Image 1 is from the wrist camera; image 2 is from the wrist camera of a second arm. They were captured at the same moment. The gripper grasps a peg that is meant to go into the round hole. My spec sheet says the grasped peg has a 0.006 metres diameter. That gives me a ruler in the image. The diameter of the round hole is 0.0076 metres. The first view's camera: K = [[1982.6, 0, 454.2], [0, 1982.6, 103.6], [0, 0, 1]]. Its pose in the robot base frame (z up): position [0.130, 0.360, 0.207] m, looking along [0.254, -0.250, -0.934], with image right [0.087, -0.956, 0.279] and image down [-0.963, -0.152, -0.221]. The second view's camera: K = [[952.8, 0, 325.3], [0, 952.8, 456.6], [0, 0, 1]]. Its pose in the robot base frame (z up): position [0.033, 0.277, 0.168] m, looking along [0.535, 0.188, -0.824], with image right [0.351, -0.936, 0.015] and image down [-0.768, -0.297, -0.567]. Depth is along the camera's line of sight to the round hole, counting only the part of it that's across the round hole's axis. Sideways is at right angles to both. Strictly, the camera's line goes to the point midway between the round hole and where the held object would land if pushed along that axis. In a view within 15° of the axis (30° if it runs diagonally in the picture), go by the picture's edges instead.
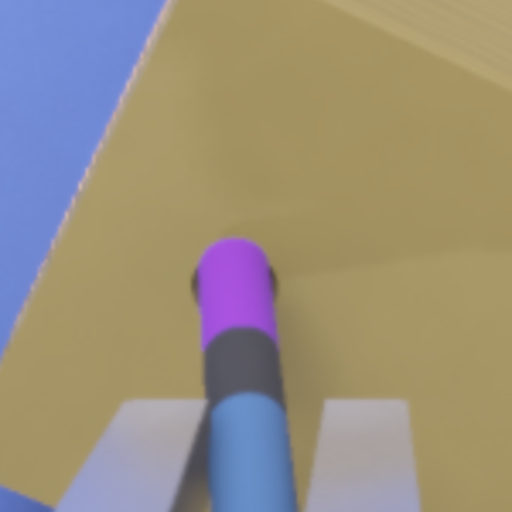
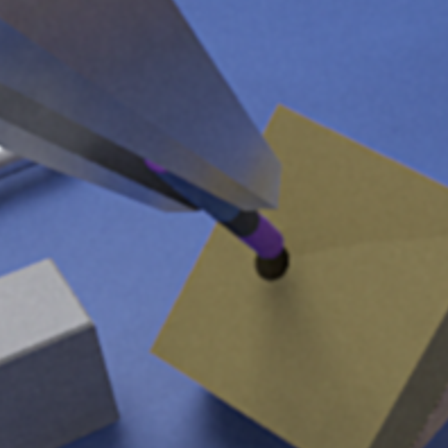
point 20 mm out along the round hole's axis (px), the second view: (224, 235)
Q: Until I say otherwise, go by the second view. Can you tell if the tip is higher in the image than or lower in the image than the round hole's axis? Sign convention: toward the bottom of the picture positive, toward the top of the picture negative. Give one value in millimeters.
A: -2.8
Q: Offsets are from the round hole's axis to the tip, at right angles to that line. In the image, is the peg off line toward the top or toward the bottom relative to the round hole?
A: Toward the top
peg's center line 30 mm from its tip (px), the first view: (249, 457)
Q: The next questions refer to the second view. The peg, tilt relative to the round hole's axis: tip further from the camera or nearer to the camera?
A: further
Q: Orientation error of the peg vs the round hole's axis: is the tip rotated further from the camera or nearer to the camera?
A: further
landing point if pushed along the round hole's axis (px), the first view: (236, 255)
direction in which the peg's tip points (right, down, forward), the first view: [-0.14, -0.37, 0.92]
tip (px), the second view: (269, 243)
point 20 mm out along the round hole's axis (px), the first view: (207, 405)
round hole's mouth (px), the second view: (272, 262)
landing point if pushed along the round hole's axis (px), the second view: (274, 246)
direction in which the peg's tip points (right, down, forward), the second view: [0.23, 0.03, 0.97]
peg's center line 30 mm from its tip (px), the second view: (215, 197)
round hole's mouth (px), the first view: (234, 287)
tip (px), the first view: (233, 268)
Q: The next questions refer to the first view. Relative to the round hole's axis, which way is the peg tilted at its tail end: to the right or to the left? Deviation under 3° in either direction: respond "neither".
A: right
